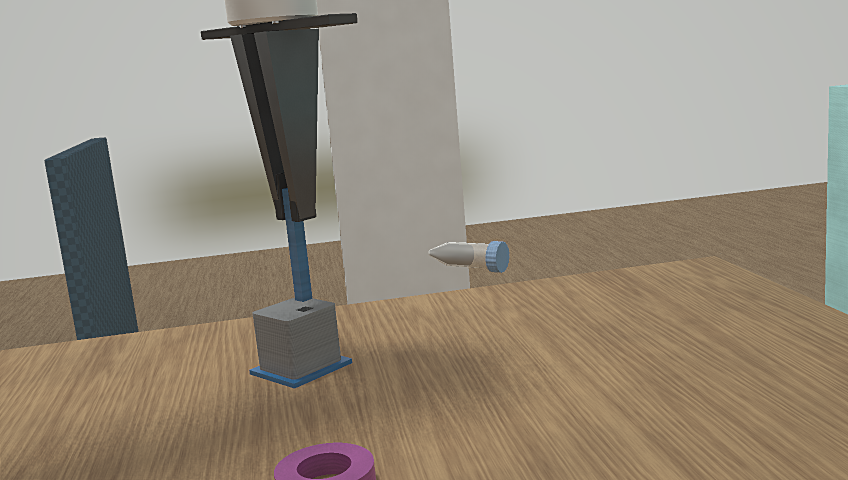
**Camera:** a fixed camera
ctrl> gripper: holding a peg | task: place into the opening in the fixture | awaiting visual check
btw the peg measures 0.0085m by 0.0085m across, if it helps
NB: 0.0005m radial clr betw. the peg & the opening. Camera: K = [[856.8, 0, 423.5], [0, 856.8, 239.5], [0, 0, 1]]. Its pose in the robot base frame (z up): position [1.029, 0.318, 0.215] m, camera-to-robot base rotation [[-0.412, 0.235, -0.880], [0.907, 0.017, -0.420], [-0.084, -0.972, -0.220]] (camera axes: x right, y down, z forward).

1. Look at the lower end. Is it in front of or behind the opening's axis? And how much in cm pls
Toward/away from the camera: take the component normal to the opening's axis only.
Can't tell exactly from this view: somewhere between 0.50 cm in front and 0.60 cm behind. I'd look again from closer, or from another side.

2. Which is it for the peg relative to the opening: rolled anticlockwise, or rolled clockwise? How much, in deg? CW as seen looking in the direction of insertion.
Hard to tell from this view: probably between 12° clockwise and 26° anticlockwise. A closer look or another angle would help.

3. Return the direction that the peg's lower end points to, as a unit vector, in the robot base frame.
[0.00, 0.00, -1.00]

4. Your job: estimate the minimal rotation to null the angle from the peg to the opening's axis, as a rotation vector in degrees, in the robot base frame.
[0, 0, 0]

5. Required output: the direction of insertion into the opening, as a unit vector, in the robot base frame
[0.00, 0.00, -1.00]
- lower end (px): (303, 299)
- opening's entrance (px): (304, 308)
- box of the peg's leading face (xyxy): [295, 297, 312, 302]
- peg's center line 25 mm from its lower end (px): (299, 264)
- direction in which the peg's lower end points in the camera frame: [0.08, 0.97, 0.22]
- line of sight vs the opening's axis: 74°
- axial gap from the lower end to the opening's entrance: 0.67 cm
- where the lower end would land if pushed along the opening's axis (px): (305, 308)
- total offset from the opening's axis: 0.02 cm
